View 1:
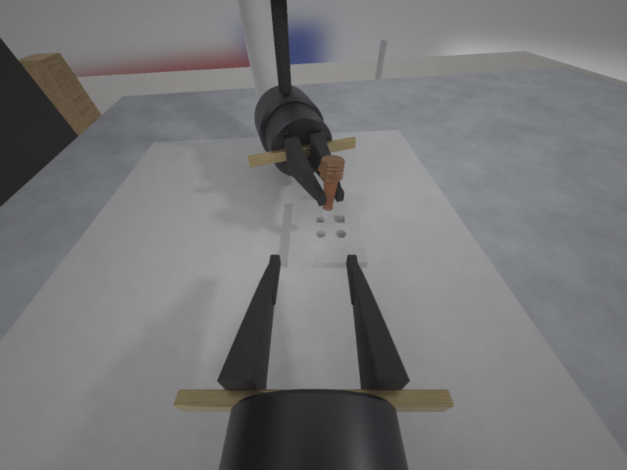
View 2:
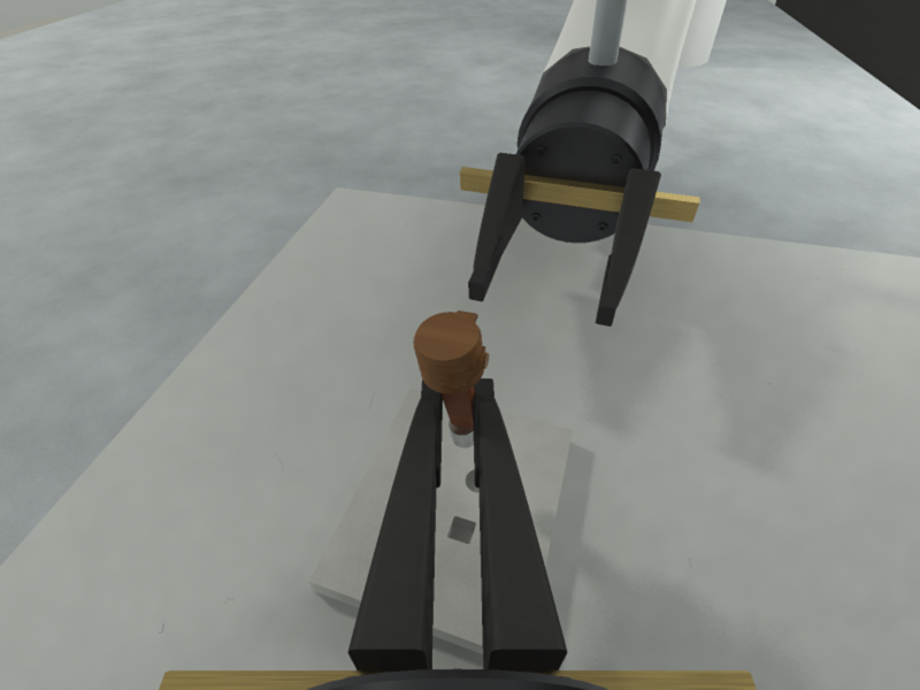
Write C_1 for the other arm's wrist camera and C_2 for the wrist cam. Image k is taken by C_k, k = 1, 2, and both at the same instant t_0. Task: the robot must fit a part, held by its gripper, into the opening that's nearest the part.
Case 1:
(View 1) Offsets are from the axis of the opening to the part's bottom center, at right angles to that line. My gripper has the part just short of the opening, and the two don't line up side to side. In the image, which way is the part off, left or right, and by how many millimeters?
Right, 5.4 mm

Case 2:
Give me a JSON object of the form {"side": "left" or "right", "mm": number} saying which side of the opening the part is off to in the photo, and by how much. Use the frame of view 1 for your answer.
{"side": "right", "mm": 5.4}

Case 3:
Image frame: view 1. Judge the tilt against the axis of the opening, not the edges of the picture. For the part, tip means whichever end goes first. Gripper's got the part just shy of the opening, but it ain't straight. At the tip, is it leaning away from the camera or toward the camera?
Toward

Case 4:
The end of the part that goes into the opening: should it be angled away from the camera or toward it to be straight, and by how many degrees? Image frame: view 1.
Away from the camera, 7°

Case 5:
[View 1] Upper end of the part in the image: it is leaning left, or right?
right

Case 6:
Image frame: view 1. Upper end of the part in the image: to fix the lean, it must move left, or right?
left

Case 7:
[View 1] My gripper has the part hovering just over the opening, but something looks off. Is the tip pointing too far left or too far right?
Too far left.
